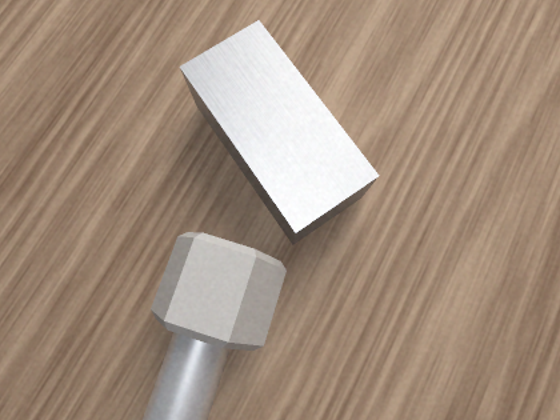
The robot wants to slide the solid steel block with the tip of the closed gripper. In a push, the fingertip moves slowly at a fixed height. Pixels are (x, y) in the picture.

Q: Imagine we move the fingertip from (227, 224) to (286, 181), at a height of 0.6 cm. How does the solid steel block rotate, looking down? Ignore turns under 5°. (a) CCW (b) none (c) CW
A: a
